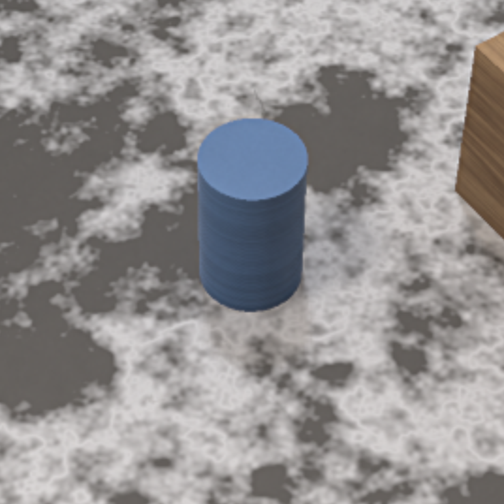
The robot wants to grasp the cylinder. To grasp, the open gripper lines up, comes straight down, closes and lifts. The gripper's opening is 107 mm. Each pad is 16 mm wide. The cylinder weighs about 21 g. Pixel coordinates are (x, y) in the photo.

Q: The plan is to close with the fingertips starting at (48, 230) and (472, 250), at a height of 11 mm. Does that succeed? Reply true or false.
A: true
